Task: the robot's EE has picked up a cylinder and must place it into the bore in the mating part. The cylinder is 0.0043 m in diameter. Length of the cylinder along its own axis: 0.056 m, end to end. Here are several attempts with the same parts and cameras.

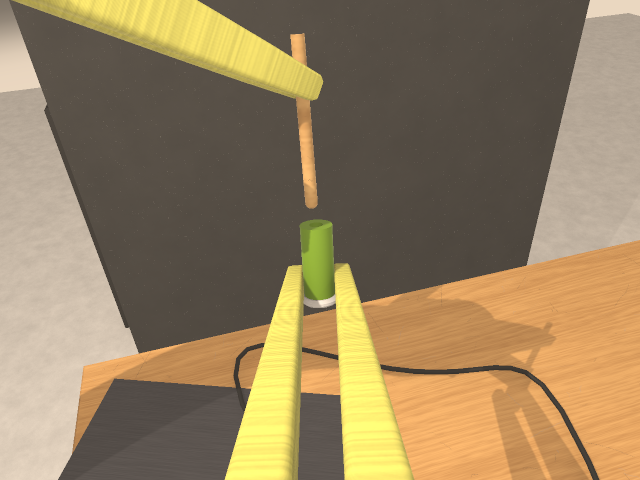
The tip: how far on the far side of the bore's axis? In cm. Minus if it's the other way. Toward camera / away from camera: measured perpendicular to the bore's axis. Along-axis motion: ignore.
0.0
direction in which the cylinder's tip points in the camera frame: [0.07, 0.92, 0.39]

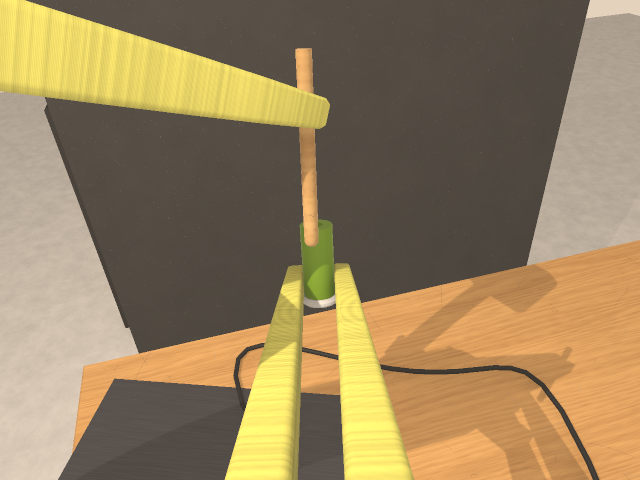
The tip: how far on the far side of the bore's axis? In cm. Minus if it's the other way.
-2.6
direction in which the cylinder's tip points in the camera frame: [0.03, 0.92, 0.40]

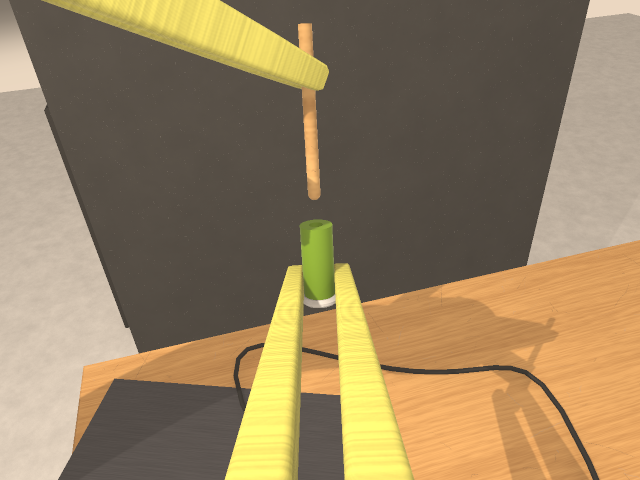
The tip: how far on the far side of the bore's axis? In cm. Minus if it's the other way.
0.0
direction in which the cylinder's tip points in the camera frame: [0.05, 0.93, 0.35]

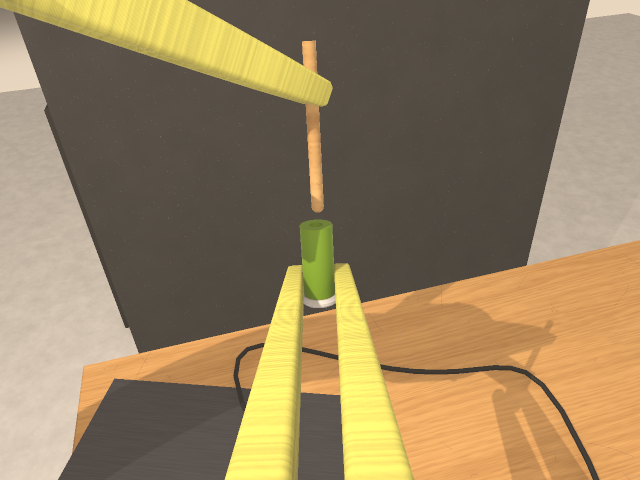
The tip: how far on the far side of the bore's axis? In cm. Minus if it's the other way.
+0.1
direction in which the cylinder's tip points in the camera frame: [0.05, 0.93, 0.35]
